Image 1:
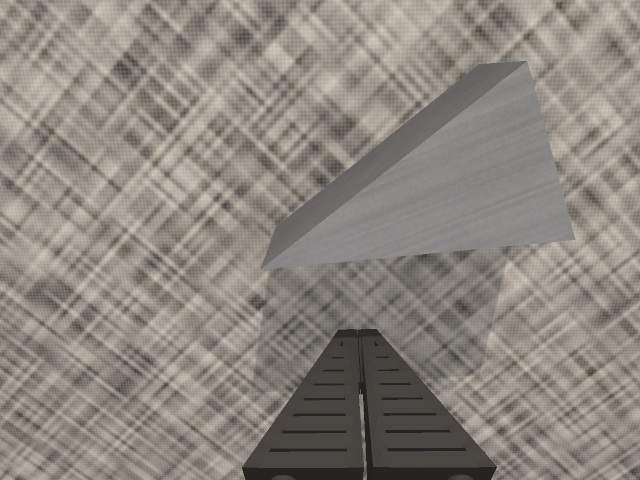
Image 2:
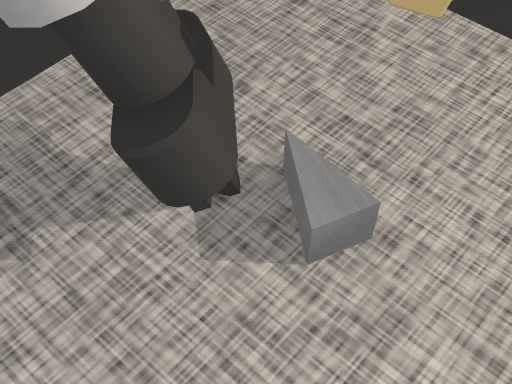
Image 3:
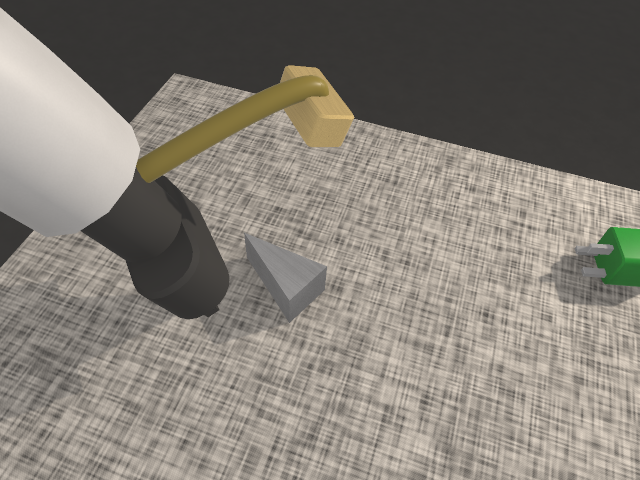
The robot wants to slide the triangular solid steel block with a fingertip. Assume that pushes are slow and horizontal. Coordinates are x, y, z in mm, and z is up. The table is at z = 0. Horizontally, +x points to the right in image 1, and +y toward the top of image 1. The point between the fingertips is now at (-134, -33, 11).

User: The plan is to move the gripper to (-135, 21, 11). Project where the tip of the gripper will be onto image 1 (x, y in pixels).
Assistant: (358, 149)

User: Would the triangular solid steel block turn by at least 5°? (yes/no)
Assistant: yes
